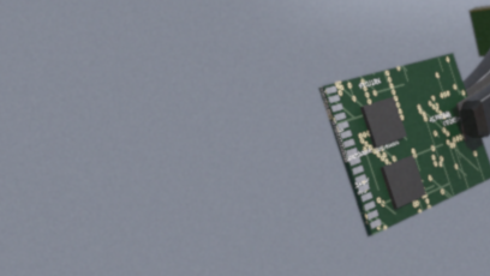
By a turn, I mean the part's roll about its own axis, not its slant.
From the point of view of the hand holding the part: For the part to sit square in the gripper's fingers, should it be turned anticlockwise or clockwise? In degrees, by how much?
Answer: Anticlockwise, 12.2 deg

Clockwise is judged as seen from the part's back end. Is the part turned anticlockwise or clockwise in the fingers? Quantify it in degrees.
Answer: Clockwise, 12.2 deg

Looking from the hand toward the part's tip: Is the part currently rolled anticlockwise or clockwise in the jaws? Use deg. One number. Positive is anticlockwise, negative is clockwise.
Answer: -12.2

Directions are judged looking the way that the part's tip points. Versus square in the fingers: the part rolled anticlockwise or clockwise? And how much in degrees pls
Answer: Clockwise, 12.2 deg
